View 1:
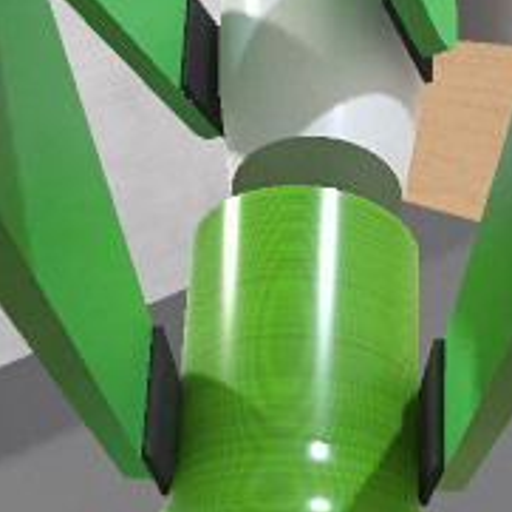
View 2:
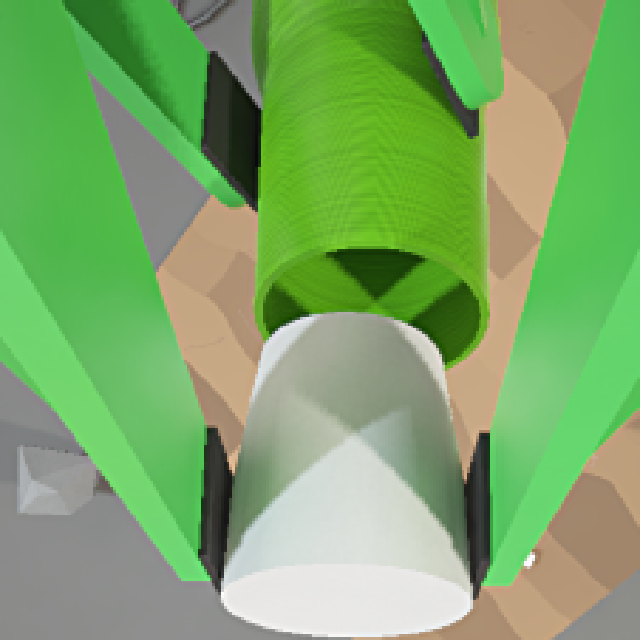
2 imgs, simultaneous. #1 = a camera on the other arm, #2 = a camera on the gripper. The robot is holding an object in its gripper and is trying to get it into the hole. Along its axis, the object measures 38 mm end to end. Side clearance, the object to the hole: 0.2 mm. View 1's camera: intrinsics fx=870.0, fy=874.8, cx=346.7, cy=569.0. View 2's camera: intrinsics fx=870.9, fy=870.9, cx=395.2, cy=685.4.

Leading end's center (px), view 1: [317, 197]
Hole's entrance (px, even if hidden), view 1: [305, 261]
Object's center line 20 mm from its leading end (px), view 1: [321, 93]
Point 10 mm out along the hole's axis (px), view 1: [308, 207]
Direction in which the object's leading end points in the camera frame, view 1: [-0.03, 0.97, -0.25]
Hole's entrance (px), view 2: [372, 322]
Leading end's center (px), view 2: [351, 367]
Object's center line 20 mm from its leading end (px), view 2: [349, 491]
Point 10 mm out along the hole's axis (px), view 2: [371, 380]
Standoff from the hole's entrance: 9 mm
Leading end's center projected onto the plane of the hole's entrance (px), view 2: [352, 312]
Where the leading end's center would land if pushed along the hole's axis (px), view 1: [315, 249]

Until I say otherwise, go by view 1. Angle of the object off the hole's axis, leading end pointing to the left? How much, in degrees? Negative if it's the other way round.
0

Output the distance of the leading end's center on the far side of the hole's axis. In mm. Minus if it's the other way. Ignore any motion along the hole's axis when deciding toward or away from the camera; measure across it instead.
-3

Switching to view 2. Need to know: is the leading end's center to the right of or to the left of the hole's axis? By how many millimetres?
3 mm left
